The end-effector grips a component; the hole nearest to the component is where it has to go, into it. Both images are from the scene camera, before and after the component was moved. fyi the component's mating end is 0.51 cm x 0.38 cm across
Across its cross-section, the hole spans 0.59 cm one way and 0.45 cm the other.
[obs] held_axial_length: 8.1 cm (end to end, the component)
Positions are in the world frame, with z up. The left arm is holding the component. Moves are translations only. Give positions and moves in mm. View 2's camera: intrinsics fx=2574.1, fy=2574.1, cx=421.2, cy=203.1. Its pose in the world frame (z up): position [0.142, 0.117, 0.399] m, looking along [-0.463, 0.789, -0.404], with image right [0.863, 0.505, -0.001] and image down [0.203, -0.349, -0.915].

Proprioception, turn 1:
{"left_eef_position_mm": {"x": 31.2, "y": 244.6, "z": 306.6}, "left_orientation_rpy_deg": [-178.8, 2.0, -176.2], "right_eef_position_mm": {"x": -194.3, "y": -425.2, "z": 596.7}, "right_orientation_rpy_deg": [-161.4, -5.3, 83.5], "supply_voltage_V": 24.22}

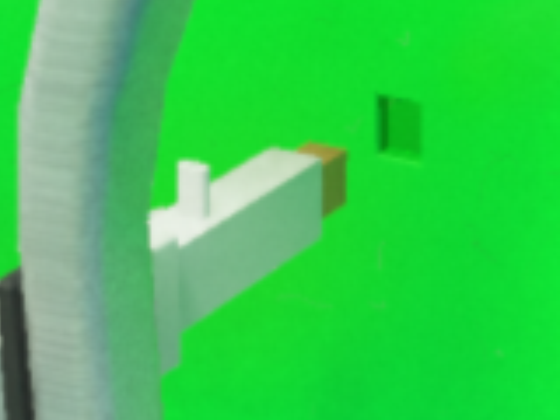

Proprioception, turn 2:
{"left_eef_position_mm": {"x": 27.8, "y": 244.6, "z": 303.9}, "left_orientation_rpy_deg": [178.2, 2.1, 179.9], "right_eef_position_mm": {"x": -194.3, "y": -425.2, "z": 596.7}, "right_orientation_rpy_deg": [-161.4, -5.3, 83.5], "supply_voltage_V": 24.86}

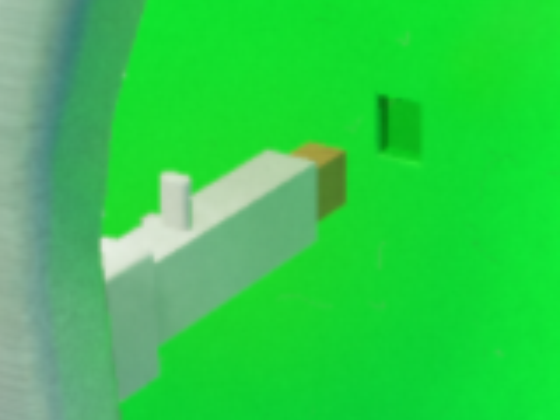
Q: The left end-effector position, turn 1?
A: {"x": 31.2, "y": 244.6, "z": 306.6}
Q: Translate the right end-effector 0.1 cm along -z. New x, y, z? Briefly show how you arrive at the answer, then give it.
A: Now at {"x": -194.3, "y": -425.2, "z": 596.7}
Move by {"x": 0.0, "y": 0.0, "z": -1.0}
x: -194.3 + 0.0 = -194.3
y: -425.2 + 0.0 = -425.2
z: 596.7 - 1.0 = 595.7
Answer: {"x": -194.3, "y": -425.2, "z": 595.7}
